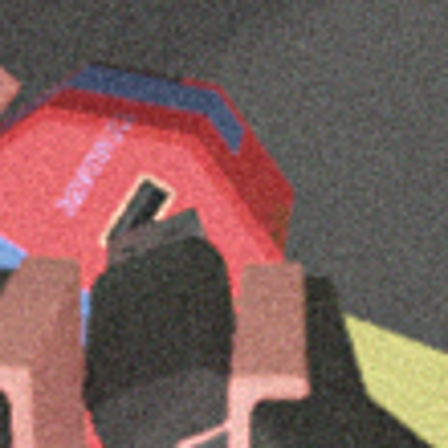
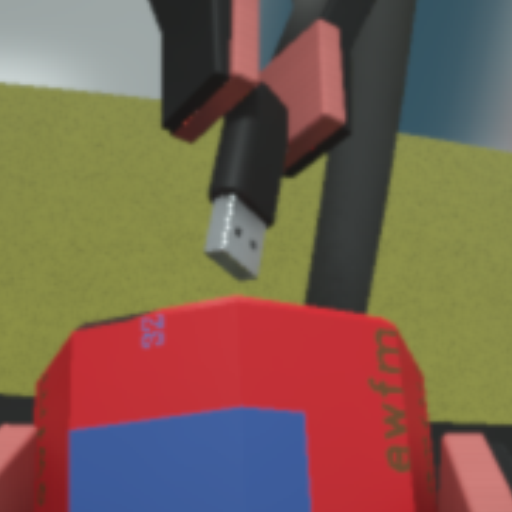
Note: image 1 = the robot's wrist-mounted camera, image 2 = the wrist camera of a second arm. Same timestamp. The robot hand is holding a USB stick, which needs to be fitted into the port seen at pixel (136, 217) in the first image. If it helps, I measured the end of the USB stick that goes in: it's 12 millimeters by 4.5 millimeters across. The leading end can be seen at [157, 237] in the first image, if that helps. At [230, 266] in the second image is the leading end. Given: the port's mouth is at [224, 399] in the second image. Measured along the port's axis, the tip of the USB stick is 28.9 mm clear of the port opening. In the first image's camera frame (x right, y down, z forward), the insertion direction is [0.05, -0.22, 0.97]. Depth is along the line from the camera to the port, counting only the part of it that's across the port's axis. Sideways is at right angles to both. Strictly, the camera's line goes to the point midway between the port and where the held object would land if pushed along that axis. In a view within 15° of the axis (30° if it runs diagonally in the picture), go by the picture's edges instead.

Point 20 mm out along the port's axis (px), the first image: [111, 267]
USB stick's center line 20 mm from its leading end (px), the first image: [159, 316]
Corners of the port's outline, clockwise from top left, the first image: [144, 175], [172, 193], [129, 258], [102, 241]
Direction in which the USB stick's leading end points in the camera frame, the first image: [-0.11, -0.31, 0.94]
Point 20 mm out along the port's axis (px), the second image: [220, 287]
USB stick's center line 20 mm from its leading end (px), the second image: [247, 177]
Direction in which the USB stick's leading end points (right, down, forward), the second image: [-0.12, 0.90, -0.41]
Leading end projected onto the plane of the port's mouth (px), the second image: [236, 417]
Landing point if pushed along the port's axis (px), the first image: [188, 168]

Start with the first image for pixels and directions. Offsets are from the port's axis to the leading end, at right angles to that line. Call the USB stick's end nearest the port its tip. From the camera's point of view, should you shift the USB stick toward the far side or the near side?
The far side

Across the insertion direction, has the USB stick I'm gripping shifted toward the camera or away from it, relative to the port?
It has shifted toward the camera.

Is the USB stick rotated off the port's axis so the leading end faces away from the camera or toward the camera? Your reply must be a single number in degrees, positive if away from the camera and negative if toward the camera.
-1

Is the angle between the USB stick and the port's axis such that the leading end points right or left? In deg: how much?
11 degrees left

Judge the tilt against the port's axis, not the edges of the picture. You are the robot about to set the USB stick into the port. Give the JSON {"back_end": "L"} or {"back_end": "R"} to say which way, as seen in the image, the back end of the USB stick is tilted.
{"back_end": "R"}

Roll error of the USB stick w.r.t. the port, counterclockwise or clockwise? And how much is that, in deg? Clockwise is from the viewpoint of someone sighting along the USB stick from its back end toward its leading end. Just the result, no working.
35 degrees clockwise

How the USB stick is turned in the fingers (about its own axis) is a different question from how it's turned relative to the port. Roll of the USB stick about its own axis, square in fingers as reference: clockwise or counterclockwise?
Counterclockwise

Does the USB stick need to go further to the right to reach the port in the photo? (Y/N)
N
